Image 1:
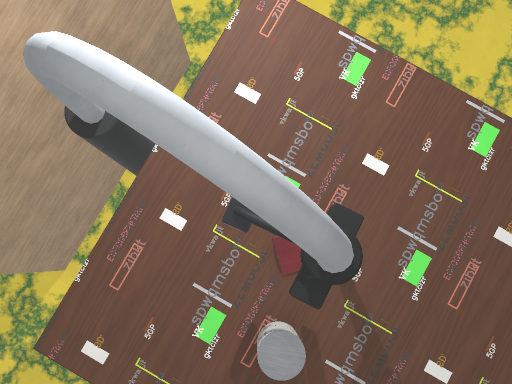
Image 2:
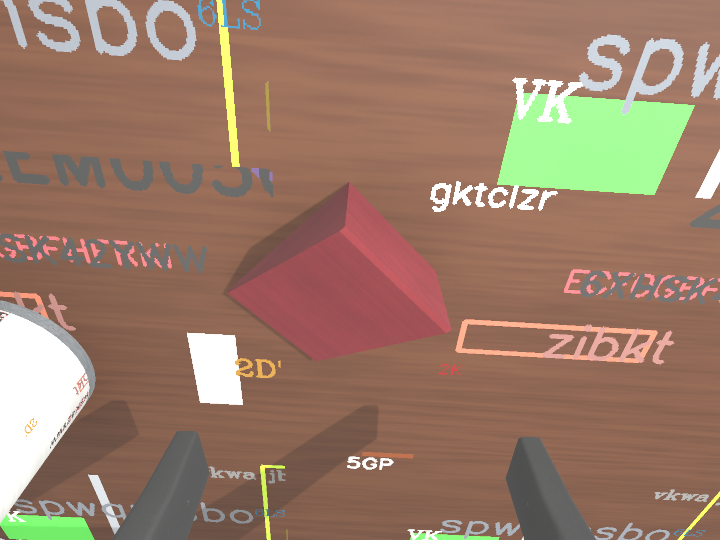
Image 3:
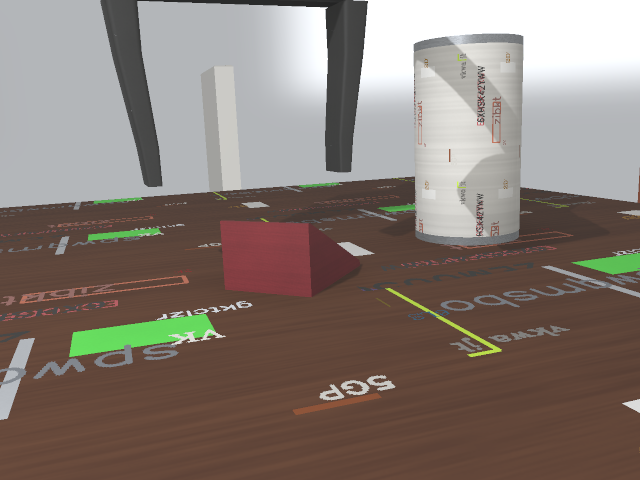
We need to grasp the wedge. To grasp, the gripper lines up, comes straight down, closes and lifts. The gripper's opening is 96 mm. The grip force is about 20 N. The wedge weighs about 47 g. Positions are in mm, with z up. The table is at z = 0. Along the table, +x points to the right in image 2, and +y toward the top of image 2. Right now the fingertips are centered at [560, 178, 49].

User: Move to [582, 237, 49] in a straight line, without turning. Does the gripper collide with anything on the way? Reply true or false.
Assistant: false
